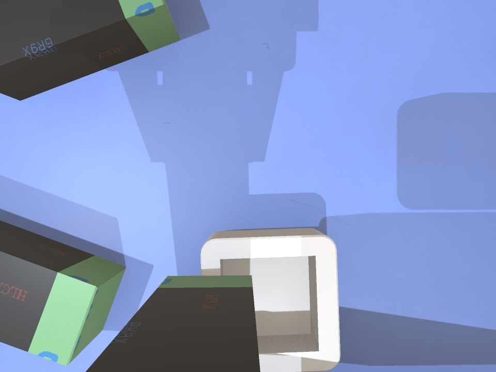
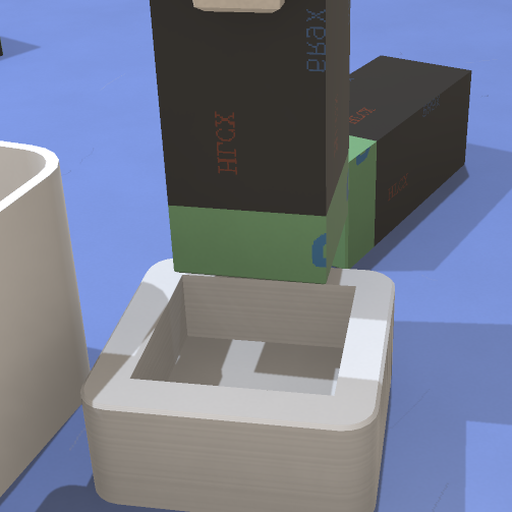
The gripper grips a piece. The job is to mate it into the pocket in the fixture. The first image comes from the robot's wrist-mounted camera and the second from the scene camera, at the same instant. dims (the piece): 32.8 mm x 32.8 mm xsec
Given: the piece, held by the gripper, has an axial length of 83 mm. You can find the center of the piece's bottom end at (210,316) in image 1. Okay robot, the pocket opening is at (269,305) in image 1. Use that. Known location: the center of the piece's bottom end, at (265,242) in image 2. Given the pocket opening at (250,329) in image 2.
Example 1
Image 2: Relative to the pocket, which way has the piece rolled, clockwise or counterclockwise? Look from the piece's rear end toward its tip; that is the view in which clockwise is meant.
Clockwise

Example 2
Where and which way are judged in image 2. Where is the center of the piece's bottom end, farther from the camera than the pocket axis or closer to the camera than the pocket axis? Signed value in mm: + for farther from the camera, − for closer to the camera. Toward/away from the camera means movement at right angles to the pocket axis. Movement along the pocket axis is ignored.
23.6

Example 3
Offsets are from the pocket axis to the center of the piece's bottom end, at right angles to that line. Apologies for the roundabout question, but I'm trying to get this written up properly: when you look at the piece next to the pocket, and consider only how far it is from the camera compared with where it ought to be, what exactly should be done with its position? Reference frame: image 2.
Move it closer to the camera

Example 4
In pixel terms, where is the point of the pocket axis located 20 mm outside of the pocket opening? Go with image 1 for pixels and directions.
(273,324)

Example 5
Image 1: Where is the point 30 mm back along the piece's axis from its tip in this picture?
(200,354)

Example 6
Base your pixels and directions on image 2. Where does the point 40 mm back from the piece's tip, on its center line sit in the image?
(259,71)

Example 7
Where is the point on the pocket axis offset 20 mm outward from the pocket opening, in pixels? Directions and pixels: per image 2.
(246,244)

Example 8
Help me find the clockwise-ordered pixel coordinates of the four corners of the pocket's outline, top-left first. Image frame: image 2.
(182,274), (356,286), (334,395), (129,378)

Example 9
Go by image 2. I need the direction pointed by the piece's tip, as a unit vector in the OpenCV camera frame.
[0.02, 0.87, 0.50]

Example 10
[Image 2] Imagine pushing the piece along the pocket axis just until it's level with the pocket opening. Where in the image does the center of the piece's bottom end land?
(266,270)

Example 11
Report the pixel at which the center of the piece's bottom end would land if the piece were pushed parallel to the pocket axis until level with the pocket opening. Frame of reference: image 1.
(211,310)
